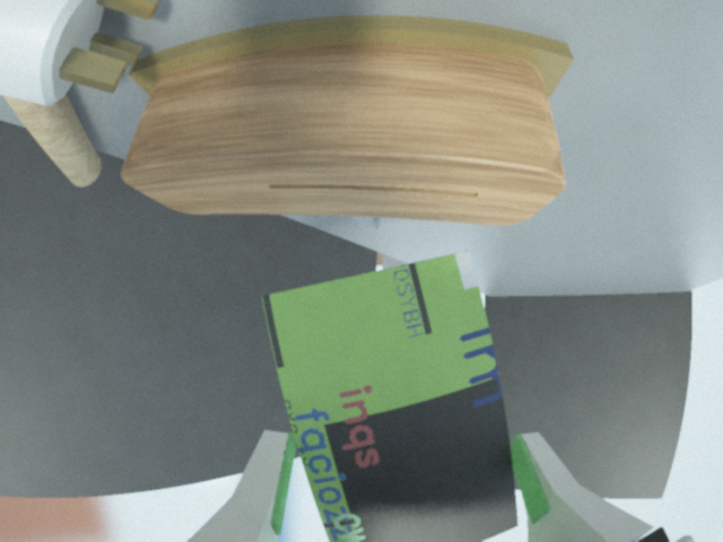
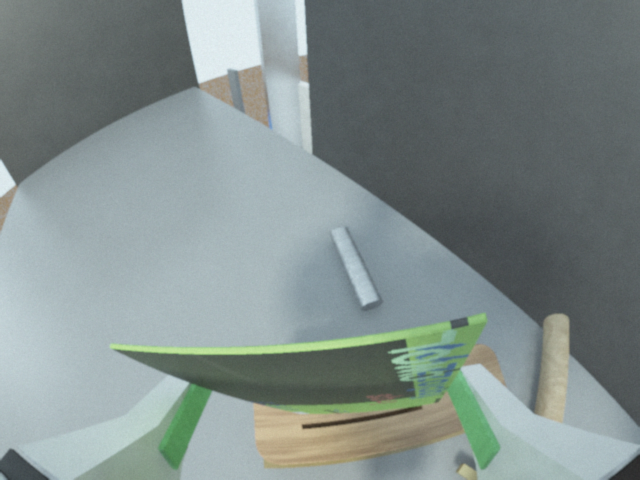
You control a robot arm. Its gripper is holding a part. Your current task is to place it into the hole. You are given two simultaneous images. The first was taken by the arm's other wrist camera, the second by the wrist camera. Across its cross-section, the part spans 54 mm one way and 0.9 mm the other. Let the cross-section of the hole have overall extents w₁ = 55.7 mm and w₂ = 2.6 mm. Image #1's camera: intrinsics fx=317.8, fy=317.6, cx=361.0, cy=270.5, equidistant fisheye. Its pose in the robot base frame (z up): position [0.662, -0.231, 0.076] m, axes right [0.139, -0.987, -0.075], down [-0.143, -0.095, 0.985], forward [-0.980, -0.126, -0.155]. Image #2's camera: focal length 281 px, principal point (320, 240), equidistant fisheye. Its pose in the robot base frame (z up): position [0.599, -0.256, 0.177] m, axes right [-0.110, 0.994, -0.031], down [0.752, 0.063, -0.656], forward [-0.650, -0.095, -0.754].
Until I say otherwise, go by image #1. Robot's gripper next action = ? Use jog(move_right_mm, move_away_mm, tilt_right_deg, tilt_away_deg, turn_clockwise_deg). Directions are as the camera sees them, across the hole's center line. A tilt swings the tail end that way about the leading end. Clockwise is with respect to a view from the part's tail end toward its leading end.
jog(-1.0, -1.7, -17, 1, -7)
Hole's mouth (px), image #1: (370, 188)
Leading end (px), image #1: (368, 272)
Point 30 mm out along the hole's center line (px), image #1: (361, 305)
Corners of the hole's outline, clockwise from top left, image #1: (267, 184), (478, 193), (476, 197), (270, 188)
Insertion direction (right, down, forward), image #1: [0.07, -0.99, 0.15]
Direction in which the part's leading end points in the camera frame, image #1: [-0.22, -0.96, 0.16]
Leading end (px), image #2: (367, 410)
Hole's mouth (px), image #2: (363, 419)
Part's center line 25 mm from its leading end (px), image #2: (352, 405)
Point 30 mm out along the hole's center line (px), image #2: (373, 412)
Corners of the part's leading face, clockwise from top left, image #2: (304, 411), (434, 400), (435, 403), (304, 414)
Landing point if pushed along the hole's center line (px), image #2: (361, 415)
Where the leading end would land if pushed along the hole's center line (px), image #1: (374, 190)
